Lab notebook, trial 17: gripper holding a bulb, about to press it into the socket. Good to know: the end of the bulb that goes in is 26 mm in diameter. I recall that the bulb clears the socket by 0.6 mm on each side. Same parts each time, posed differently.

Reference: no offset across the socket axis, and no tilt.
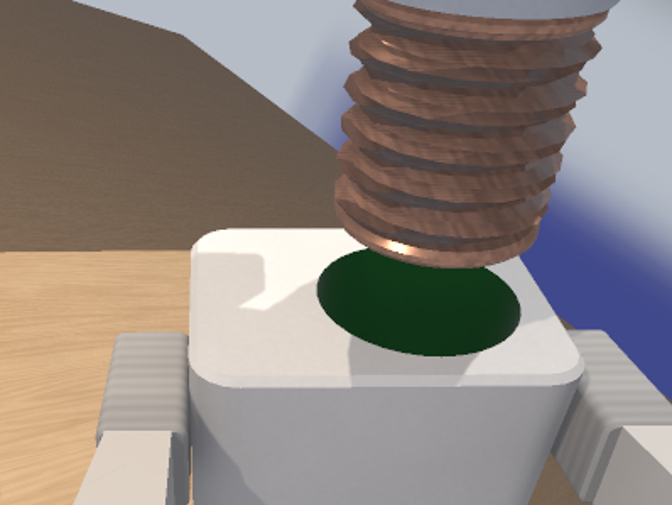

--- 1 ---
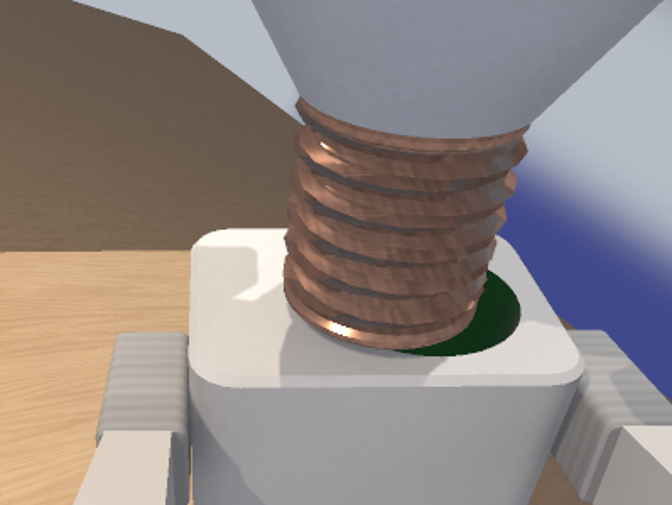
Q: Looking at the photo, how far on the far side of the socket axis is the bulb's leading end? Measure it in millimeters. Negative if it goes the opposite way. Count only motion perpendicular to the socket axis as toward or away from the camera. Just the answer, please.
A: -4
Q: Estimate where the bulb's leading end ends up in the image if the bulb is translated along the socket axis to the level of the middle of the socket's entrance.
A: [375, 304]
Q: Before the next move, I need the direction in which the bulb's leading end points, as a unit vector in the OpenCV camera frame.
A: [-0.03, 0.75, 0.67]
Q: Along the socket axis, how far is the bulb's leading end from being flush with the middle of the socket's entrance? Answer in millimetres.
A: 2 mm

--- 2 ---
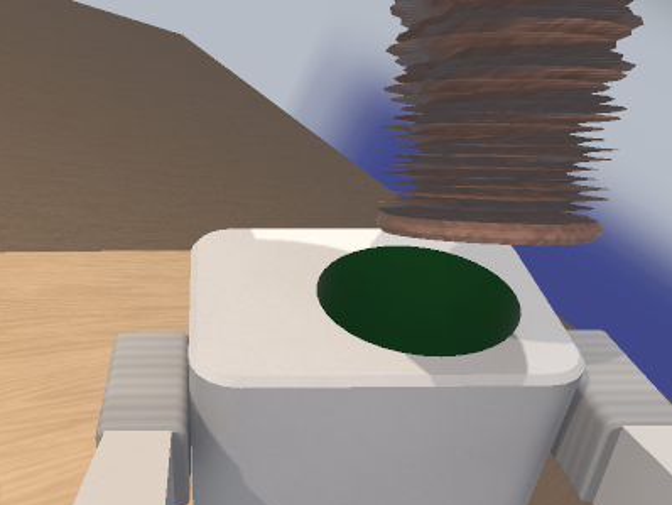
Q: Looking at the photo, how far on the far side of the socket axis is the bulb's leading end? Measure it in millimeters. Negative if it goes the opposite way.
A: -5
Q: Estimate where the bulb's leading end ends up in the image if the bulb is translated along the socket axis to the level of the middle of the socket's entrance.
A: [459, 324]
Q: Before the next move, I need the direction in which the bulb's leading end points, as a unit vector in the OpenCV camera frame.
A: [-0.02, 0.95, 0.32]
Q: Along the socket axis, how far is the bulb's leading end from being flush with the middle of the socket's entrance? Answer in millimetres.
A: 13 mm

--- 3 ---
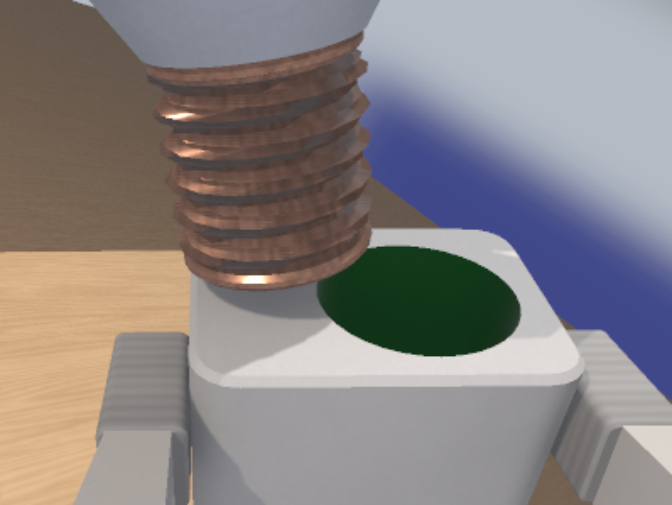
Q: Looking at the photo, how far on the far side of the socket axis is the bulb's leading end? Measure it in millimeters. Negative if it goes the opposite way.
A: 0
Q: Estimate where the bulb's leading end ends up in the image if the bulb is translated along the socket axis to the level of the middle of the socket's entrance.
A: [275, 279]
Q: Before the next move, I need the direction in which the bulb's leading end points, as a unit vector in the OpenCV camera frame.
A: [0.14, 0.80, 0.59]
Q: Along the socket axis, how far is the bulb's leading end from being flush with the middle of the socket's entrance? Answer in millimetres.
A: 5 mm

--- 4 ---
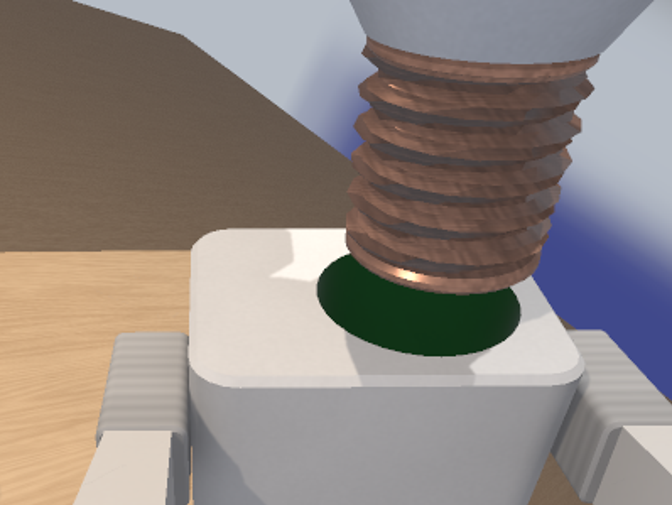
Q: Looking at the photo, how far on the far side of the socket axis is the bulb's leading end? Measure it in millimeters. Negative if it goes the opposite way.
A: 3
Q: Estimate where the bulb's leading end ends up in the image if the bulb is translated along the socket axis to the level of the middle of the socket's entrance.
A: [430, 287]
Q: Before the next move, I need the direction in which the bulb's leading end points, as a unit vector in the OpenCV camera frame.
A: [-0.01, 0.78, 0.62]
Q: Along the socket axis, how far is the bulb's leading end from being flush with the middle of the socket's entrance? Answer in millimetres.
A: 6 mm
